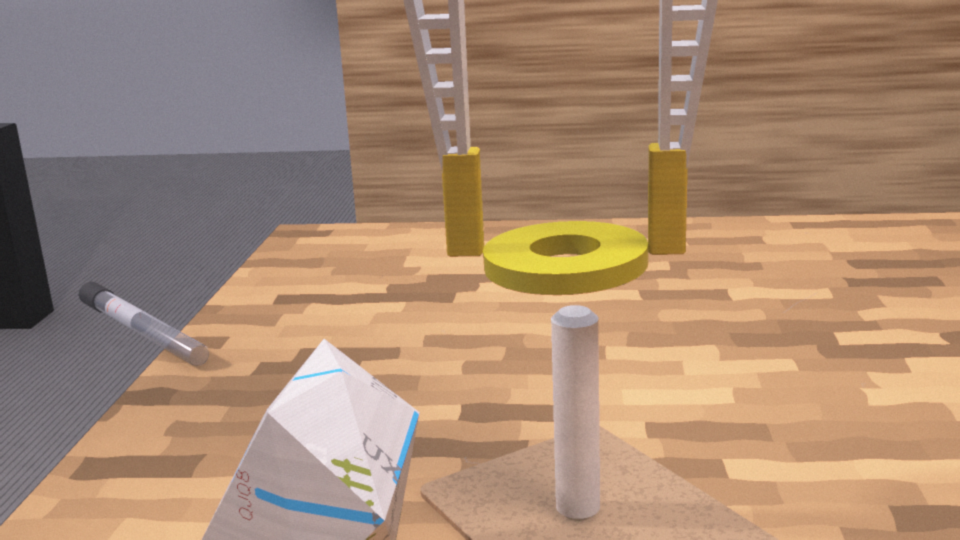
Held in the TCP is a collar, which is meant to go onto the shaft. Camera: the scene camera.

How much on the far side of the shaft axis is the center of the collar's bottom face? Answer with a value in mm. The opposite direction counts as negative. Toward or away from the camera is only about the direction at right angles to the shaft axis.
5.7
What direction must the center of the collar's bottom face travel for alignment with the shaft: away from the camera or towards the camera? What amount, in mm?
5.7 mm towards
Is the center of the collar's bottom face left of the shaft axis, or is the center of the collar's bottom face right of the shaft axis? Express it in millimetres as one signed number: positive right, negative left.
-2.0
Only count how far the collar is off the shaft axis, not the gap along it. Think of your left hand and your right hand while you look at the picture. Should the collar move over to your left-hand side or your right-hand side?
It should move over to the right-hand side.
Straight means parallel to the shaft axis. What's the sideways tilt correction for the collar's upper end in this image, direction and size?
Right, 1.5°
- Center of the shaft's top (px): (574, 311)
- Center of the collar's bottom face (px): (565, 266)
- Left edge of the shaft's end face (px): (558, 311)
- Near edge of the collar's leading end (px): (566, 295)
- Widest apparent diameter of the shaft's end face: 31 px
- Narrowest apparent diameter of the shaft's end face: 12 px
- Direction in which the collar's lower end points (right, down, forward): [0.07, 0.94, 0.33]
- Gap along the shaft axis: 10.1 mm
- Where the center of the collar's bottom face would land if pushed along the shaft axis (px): (566, 302)
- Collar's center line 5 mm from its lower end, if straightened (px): (565, 247)
